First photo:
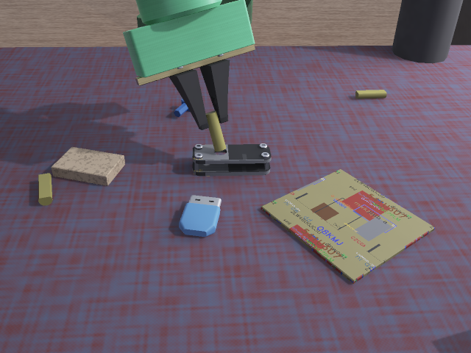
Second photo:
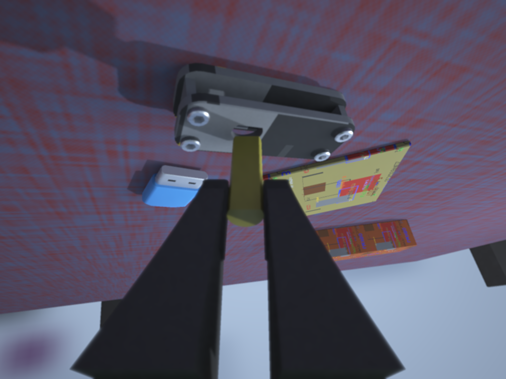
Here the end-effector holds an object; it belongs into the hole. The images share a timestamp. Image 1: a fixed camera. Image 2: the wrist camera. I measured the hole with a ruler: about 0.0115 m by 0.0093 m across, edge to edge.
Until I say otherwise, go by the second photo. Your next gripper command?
Swing the object's rear end 7° right and 20° away from the camera, pivoting on its leading end. Twist it 20° clockwise, as seen from its rear end. Move the object 0.6 mm right and 1.4 mm toward the camera. Then push it straight in.
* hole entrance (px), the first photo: (220, 151)
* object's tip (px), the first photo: (220, 149)
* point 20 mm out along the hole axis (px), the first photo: (220, 131)
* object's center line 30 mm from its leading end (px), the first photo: (211, 115)
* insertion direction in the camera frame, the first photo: [-0.02, 0.82, 0.57]
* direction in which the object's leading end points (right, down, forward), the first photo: [0.25, 0.91, 0.34]
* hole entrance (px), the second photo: (247, 132)
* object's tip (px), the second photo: (247, 142)
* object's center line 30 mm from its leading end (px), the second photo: (245, 208)
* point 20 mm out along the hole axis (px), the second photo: (255, 183)
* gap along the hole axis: 3.2 mm
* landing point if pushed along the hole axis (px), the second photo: (245, 135)
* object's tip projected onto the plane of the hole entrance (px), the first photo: (220, 152)
